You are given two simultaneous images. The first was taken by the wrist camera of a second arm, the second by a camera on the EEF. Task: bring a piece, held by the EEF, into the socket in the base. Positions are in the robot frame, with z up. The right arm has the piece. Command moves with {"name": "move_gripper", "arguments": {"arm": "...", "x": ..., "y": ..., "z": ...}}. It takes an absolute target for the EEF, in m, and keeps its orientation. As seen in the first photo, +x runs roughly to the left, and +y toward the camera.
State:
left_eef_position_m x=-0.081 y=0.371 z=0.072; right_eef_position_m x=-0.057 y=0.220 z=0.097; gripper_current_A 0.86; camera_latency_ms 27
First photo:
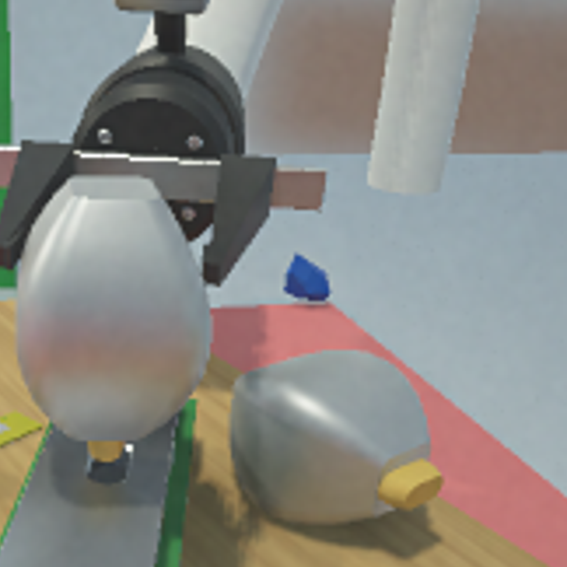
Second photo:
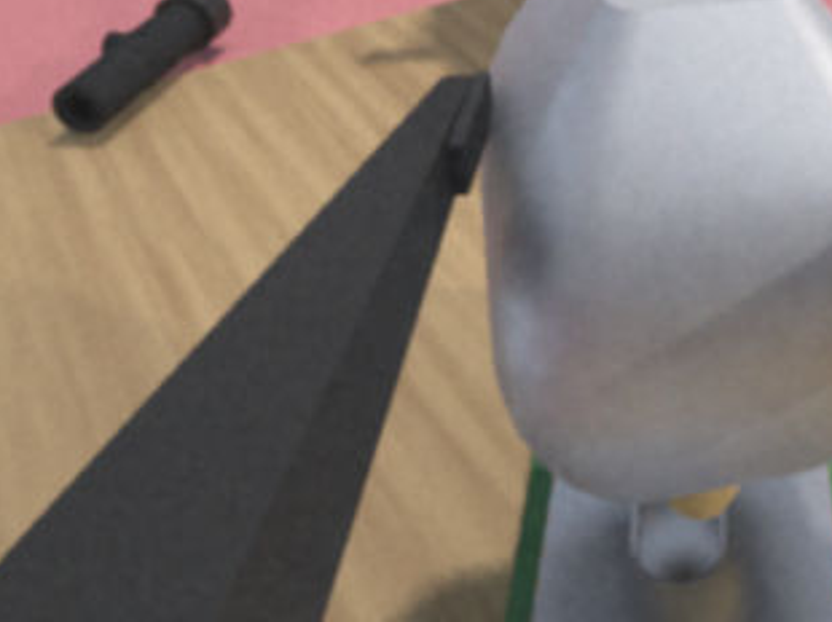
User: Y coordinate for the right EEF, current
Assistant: 0.220 m
